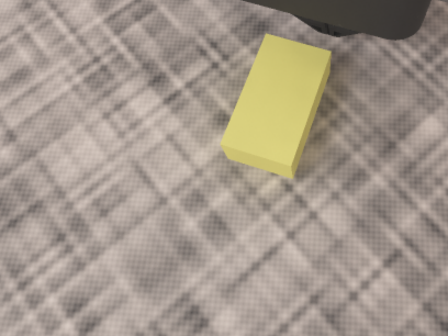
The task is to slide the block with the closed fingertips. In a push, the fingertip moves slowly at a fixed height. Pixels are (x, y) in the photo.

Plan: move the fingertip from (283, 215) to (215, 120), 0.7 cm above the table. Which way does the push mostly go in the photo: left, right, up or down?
up

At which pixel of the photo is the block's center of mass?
(279, 105)

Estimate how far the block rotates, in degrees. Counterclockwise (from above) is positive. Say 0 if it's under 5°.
-23
